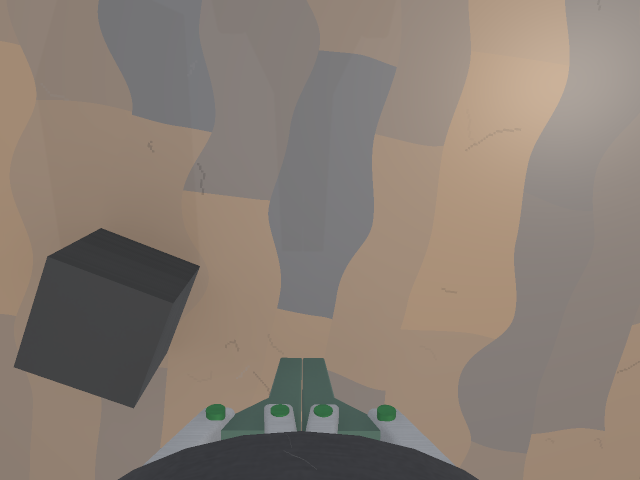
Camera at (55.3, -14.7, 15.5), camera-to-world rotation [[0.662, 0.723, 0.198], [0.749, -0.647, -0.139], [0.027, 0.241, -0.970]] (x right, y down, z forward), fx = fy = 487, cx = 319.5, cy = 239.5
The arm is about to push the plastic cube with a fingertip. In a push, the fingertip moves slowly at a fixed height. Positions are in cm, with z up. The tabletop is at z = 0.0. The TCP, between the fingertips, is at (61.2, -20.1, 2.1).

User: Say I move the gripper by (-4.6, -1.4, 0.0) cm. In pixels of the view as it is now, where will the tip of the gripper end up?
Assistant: (161, 310)

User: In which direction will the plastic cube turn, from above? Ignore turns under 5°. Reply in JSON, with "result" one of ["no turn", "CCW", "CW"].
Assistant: {"result": "CCW"}

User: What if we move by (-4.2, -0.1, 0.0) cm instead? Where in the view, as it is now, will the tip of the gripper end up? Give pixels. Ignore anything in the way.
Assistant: (201, 293)

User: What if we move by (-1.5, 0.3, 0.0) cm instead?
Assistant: (276, 345)

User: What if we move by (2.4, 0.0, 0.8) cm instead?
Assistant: (355, 453)

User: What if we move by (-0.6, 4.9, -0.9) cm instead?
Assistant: (408, 260)
